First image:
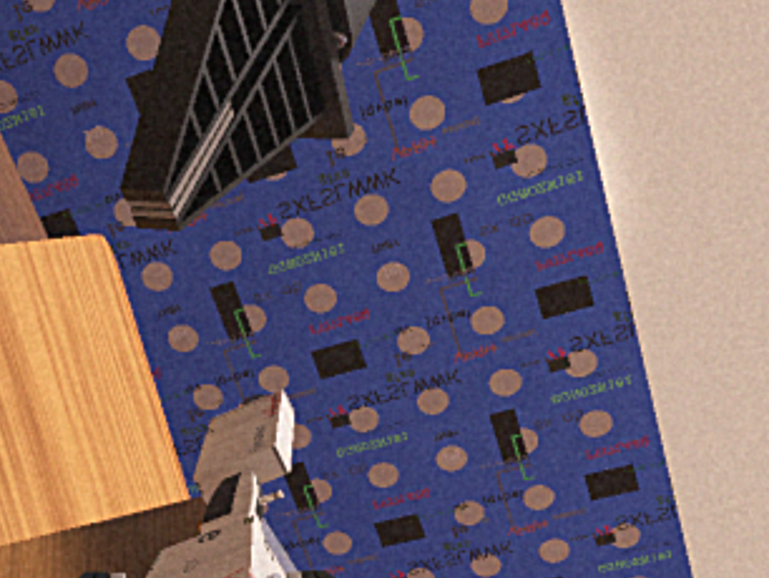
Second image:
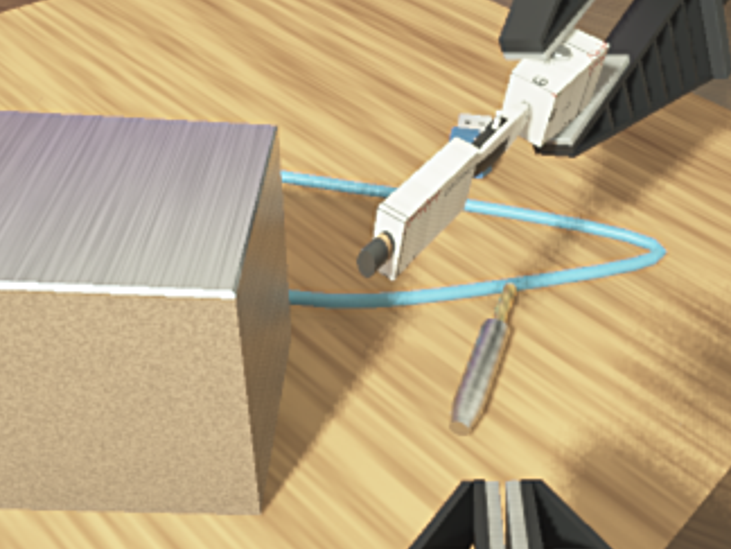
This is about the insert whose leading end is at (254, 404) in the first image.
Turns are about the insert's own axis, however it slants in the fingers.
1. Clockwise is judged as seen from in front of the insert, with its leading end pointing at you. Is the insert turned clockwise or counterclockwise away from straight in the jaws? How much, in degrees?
27° clockwise
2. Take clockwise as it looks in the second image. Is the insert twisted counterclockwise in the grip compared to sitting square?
No
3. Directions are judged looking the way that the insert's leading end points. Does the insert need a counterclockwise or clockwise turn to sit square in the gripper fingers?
Clockwise
